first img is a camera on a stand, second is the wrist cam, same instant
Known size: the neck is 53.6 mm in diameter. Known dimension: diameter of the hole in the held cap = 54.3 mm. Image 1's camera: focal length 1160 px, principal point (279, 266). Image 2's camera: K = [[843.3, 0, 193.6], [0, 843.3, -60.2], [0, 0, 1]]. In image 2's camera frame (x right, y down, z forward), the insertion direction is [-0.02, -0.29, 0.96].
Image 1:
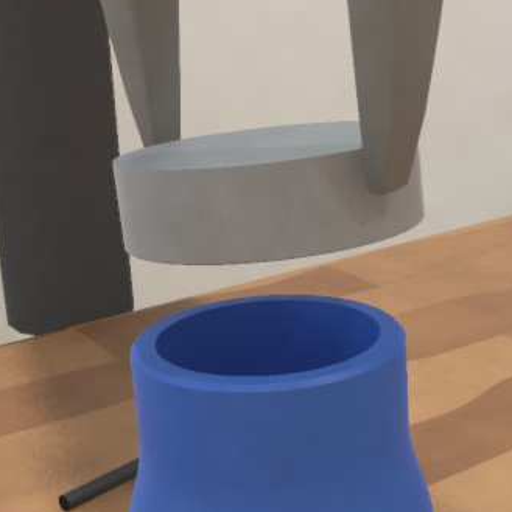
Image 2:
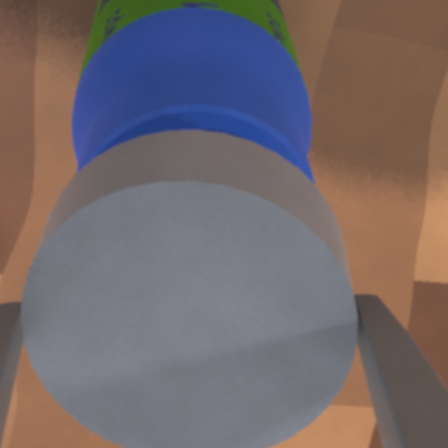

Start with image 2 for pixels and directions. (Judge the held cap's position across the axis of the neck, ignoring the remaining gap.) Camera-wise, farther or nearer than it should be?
Nearer
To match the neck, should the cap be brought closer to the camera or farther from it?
Farther
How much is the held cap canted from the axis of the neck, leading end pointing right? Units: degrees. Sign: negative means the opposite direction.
4
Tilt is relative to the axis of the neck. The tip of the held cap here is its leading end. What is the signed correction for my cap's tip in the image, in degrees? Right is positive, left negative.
-4°
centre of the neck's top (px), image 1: (267, 334)
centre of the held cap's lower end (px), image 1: (274, 229)
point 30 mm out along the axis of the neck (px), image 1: (257, 184)
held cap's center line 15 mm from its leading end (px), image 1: (265, 152)
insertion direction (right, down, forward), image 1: [0.06, 0.96, 0.28]
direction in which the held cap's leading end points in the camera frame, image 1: [0.11, 0.97, 0.22]
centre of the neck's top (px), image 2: (194, 219)
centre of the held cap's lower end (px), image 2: (193, 264)
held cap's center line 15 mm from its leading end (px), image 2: (188, 321)
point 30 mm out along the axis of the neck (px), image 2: (197, 320)
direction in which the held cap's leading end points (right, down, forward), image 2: [0.06, -0.28, 0.96]
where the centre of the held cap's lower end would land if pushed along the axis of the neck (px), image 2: (191, 202)
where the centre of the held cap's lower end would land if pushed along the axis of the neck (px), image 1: (280, 328)
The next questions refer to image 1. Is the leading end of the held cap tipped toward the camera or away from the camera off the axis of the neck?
toward
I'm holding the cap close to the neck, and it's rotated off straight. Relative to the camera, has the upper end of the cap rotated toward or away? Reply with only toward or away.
away
